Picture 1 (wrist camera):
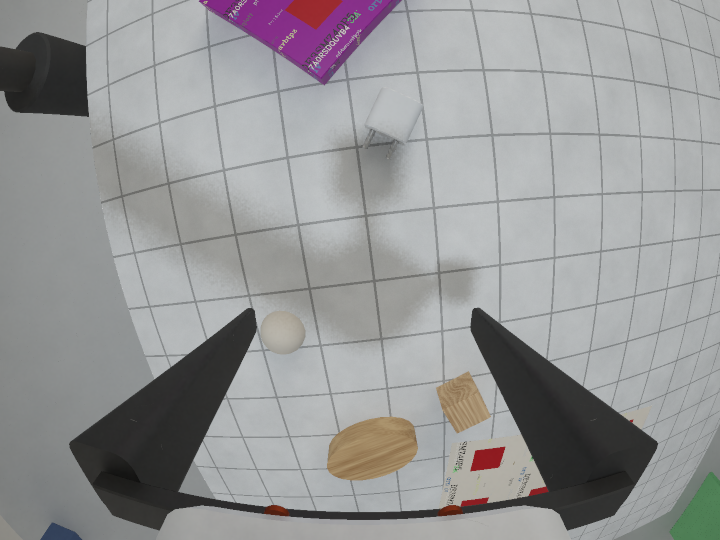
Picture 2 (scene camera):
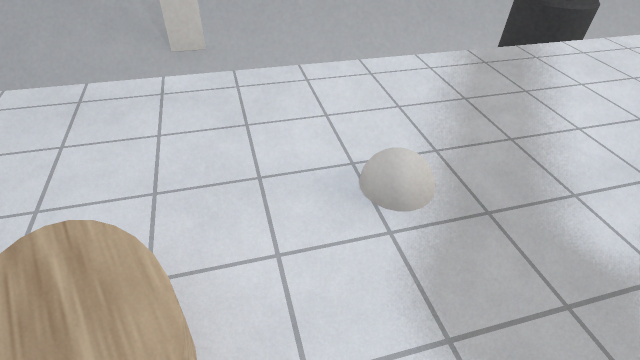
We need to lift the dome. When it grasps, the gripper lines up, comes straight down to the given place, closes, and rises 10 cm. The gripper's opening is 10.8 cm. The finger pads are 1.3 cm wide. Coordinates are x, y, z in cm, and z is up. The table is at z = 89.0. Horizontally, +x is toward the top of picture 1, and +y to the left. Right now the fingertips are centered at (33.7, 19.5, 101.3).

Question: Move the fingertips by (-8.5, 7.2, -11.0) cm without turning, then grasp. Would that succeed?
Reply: No

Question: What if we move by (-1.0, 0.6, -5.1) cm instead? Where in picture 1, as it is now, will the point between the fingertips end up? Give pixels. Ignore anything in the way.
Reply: (354, 300)

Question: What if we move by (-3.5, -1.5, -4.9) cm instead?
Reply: (385, 337)

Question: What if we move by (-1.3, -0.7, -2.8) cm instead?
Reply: (375, 320)

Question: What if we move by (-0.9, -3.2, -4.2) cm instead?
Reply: (415, 303)
